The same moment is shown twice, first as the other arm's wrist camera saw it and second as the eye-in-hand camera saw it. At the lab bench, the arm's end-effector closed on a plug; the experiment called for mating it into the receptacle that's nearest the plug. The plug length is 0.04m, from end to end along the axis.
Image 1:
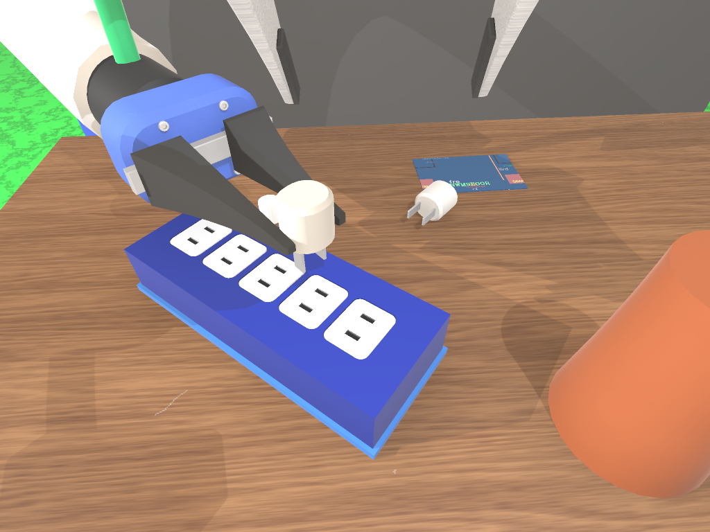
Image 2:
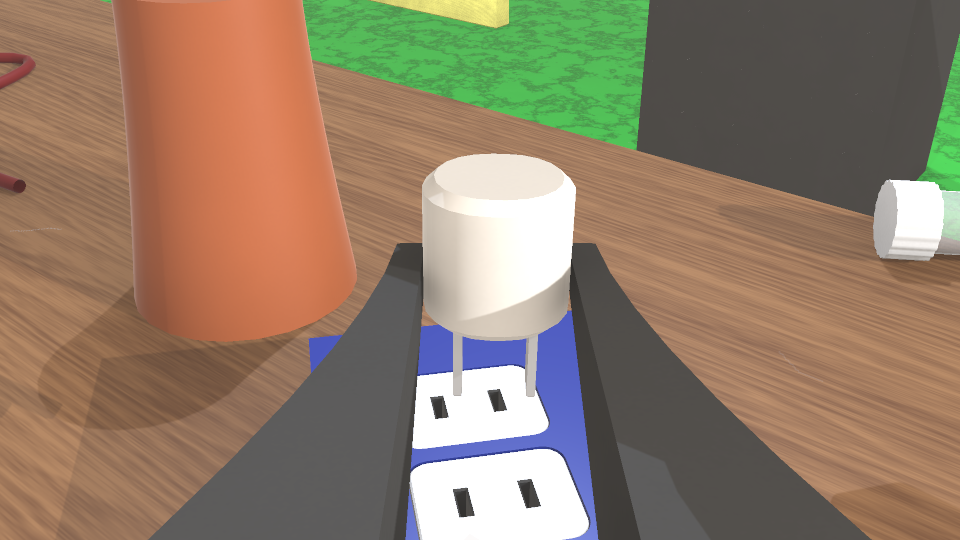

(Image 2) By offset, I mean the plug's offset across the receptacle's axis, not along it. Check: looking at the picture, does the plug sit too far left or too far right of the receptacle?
Too far left
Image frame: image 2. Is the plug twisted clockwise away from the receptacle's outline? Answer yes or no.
Yes
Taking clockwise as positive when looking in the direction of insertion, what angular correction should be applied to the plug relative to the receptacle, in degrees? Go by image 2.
-11°
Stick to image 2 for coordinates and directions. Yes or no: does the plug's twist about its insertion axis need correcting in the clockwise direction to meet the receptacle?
No
